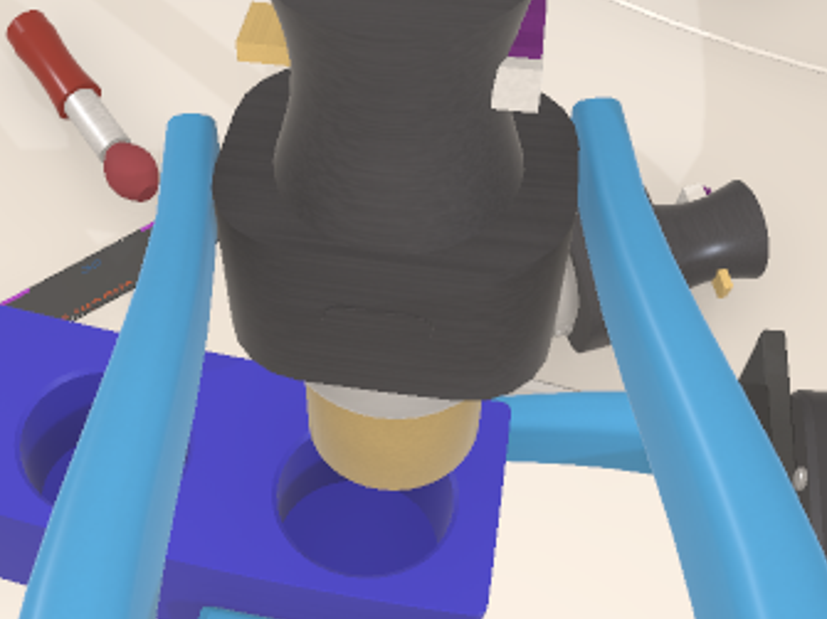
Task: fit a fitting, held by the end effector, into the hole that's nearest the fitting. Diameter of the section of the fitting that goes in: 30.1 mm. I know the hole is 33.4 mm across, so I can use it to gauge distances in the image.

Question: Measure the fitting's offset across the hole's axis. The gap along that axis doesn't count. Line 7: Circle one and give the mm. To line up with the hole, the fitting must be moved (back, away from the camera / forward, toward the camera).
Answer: Forward, toward the camera, 6.0 mm

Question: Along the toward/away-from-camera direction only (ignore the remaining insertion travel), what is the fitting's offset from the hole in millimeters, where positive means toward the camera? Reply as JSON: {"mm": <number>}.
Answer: {"mm": -6.0}

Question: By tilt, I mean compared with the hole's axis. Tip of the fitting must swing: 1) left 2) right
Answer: 1

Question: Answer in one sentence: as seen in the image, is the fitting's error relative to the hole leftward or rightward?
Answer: Its error is rightward.

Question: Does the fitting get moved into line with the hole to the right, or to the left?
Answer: left

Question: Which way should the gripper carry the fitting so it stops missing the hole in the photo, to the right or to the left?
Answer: It should carry it to the left.
